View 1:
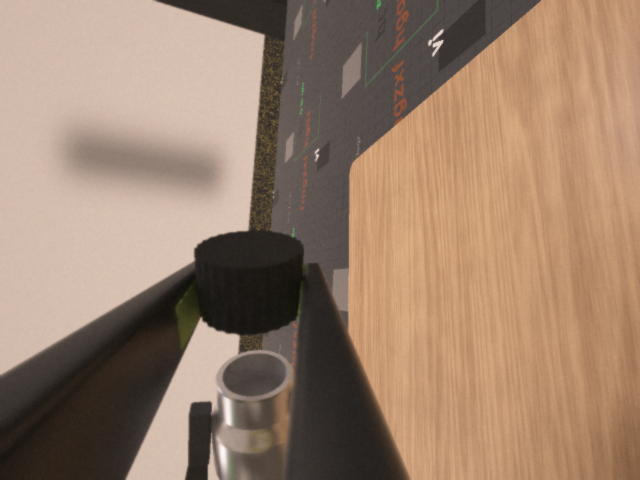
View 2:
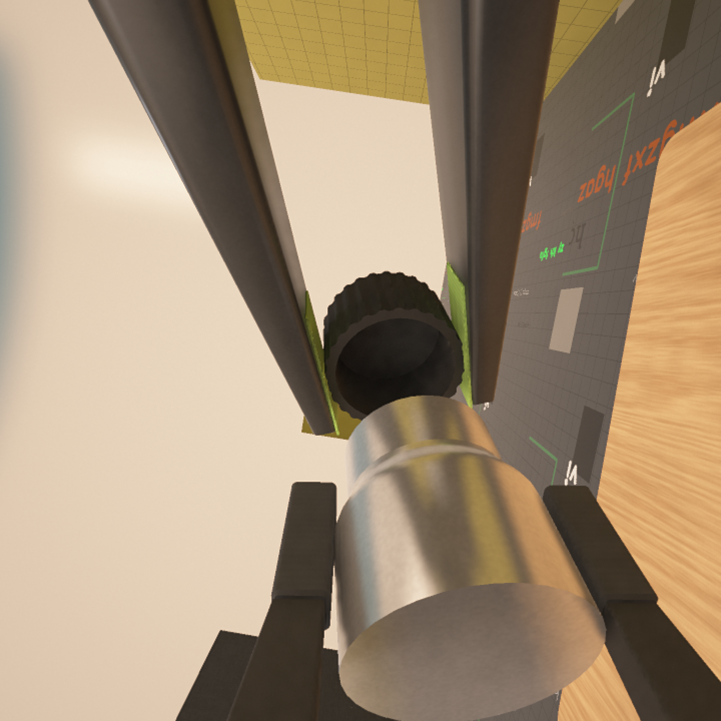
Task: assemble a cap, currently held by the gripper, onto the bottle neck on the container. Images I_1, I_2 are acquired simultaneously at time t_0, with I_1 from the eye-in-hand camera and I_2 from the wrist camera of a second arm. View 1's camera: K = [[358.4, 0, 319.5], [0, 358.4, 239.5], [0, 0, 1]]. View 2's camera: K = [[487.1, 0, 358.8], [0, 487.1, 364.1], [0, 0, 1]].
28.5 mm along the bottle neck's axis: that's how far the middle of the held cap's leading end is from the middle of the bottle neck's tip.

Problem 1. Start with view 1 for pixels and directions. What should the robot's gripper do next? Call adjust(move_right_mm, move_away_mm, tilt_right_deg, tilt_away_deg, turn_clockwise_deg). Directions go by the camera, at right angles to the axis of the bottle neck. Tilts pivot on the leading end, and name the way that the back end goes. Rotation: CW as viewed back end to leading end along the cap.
adjust(0.1, 0.2, 0, 0, 0)
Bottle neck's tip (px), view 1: (255, 373)
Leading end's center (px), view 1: (252, 306)
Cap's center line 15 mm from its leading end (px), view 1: (251, 266)
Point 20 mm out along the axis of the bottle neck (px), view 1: (253, 326)
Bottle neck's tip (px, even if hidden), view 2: (417, 452)
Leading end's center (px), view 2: (395, 372)
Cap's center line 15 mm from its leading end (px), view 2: (387, 341)
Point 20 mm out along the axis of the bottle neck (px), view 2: (401, 392)
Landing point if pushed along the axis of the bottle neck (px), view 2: (416, 451)
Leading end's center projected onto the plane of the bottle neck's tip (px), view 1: (254, 373)
